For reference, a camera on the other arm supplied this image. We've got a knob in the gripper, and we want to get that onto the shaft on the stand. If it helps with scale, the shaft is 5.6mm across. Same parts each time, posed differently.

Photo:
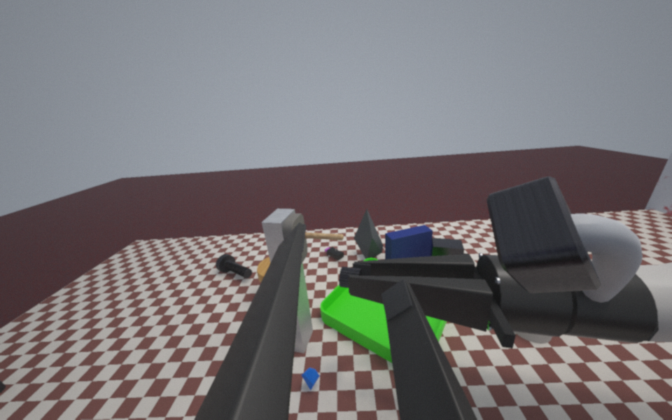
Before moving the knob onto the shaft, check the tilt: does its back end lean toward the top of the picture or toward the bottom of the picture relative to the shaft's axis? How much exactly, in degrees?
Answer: 2 deg down
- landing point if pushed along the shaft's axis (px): [340, 276]

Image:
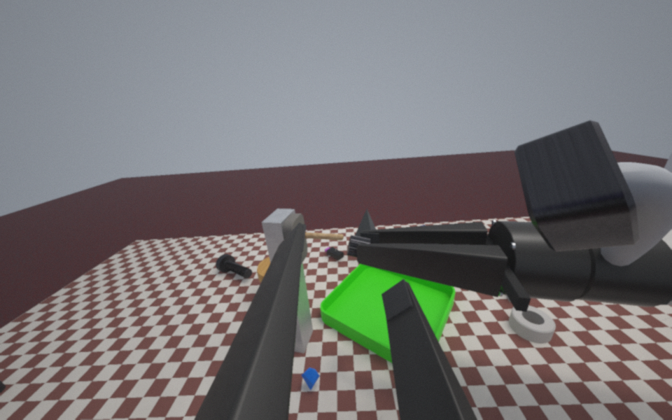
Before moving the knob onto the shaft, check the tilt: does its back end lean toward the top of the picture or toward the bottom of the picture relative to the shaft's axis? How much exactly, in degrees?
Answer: 9 deg down
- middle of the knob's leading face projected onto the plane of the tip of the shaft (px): [340, 244]

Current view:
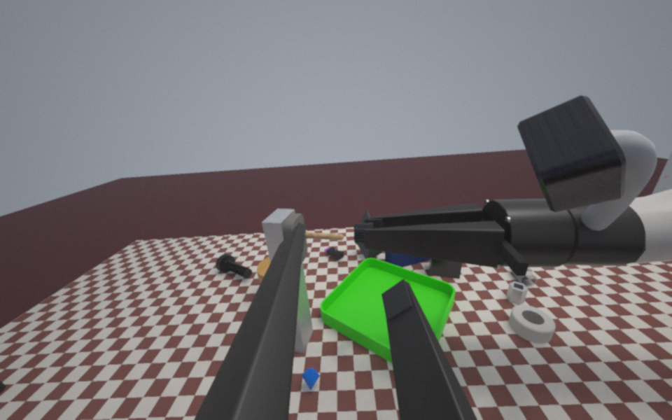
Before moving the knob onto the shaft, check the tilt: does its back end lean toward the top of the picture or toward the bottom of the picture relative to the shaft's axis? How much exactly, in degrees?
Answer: 3 deg up
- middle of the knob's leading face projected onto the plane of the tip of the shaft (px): [343, 232]

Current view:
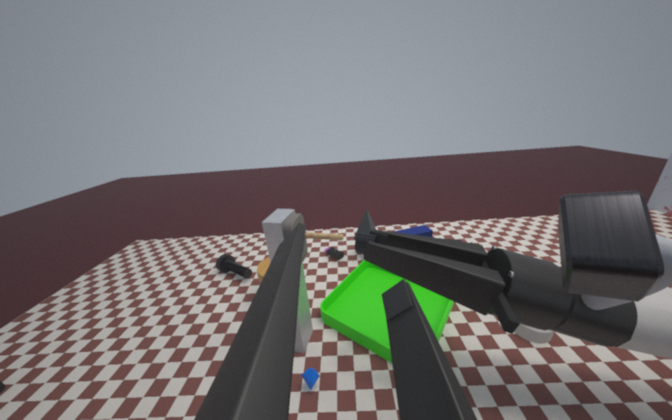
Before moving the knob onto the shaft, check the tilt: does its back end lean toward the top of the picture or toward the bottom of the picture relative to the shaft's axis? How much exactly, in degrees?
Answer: 4 deg down
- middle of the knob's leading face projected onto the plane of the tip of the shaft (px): [343, 241]

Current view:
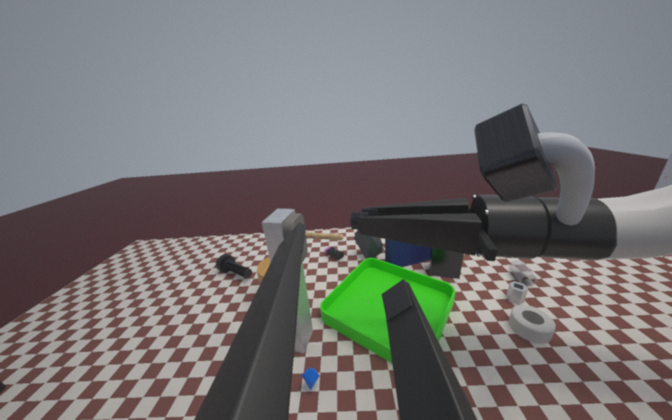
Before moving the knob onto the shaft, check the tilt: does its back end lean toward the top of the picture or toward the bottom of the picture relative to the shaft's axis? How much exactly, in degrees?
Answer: 0 deg
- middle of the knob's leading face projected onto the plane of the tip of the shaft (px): [349, 220]

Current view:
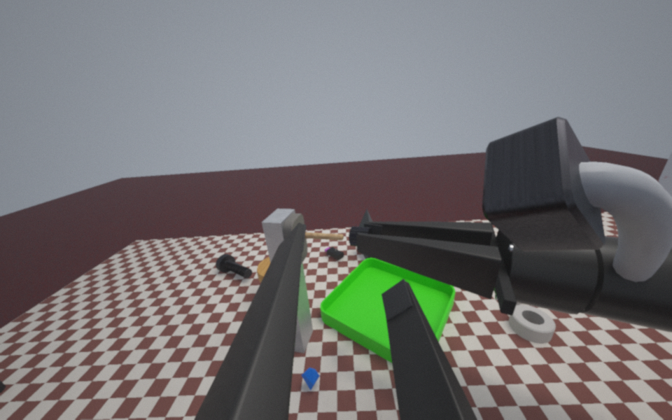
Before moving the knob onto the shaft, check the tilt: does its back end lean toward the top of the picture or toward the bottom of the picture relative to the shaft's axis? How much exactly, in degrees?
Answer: 2 deg down
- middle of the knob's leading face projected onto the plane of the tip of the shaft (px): [343, 235]

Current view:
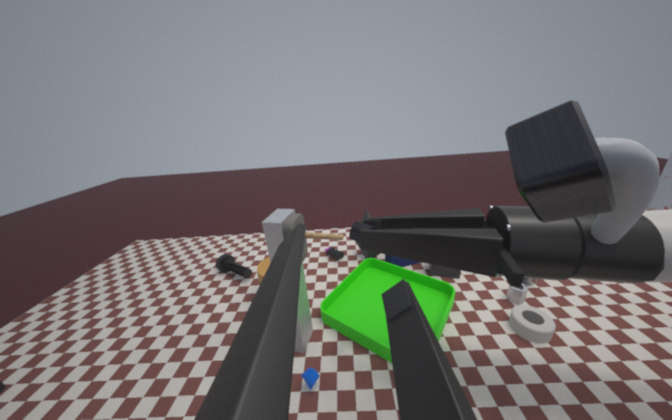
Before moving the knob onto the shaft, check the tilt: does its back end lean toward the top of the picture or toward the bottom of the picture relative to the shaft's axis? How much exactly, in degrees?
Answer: 17 deg down
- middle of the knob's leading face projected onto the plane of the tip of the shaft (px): [344, 229]

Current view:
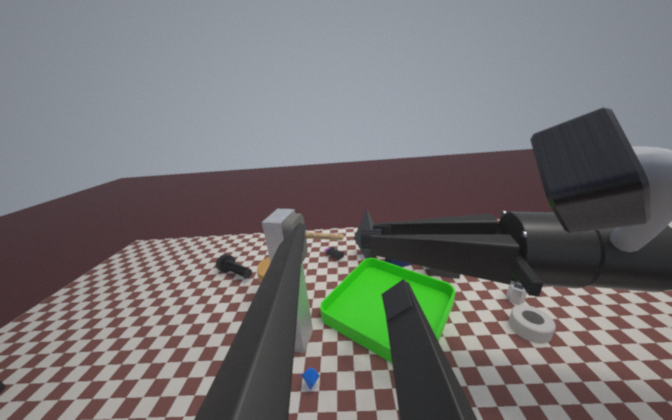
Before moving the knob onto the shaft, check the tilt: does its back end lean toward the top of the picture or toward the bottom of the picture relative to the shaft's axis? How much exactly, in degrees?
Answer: 0 deg
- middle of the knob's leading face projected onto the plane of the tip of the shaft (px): [343, 237]
